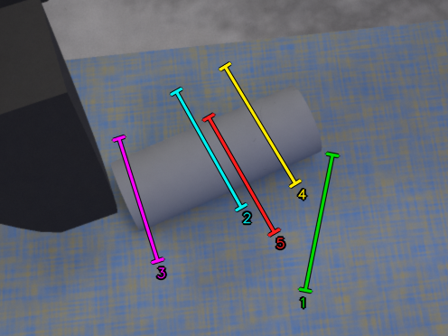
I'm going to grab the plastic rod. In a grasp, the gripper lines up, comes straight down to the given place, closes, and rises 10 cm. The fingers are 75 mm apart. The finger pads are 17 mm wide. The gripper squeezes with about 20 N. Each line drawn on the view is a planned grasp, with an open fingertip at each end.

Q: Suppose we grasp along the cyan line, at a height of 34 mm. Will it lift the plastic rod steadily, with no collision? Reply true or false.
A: false
